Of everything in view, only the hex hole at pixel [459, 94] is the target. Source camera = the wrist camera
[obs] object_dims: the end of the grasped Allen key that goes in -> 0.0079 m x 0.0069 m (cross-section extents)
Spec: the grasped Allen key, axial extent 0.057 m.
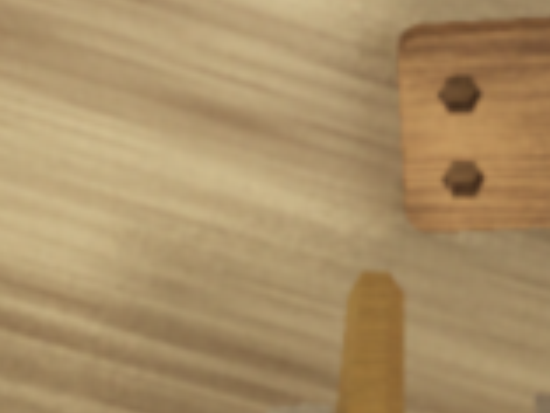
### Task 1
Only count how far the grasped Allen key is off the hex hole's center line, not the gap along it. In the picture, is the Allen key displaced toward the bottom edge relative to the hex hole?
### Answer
Yes
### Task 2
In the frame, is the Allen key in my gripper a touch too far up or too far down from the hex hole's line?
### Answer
down
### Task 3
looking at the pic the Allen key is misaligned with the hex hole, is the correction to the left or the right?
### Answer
to the right
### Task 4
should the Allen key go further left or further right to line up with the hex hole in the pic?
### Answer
further right
